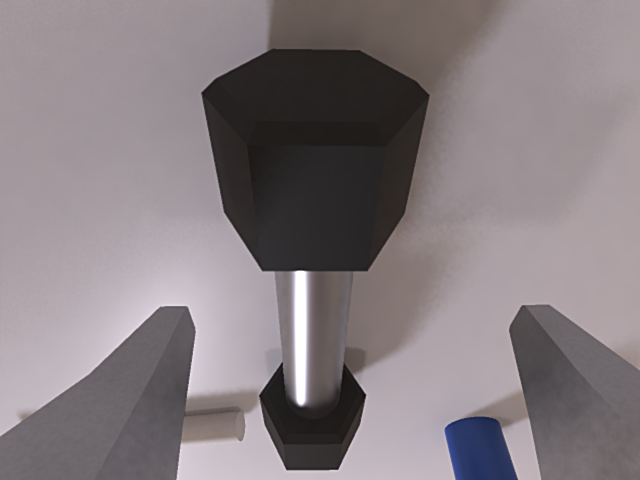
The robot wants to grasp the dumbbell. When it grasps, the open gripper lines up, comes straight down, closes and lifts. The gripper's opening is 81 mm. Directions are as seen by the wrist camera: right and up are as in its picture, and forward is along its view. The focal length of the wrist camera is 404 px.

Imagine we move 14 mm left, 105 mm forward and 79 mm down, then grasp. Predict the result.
It slips out as the fingers close.

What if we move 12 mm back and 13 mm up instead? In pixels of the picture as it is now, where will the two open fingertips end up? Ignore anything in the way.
[175, 268] and [540, 267]

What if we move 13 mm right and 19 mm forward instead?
[257, 305] and [530, 304]
